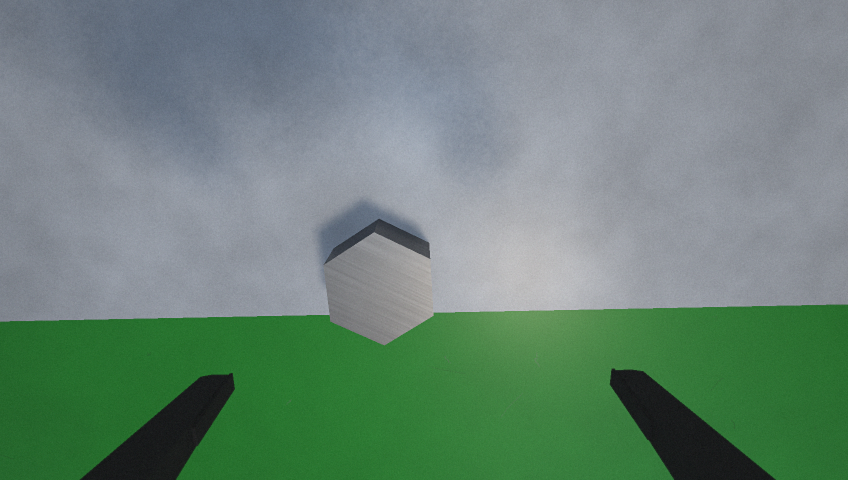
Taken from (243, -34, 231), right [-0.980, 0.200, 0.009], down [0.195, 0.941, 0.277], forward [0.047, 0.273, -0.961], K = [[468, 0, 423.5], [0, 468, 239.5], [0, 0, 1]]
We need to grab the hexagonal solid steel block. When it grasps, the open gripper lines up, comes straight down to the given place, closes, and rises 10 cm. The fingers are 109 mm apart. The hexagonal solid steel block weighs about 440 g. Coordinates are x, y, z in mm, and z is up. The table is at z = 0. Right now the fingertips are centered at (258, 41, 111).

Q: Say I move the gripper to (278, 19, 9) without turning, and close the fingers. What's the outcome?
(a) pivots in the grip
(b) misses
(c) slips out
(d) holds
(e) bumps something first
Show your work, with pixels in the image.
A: Open fingertips: (261, 230) and (484, 227)
Their height above the table: 9 mm
Way in: clear.
The fingers overlap it by 18 mm from their tips.
They meet a corner or a slope.
That's too steep for friction to hold.
Answer: c
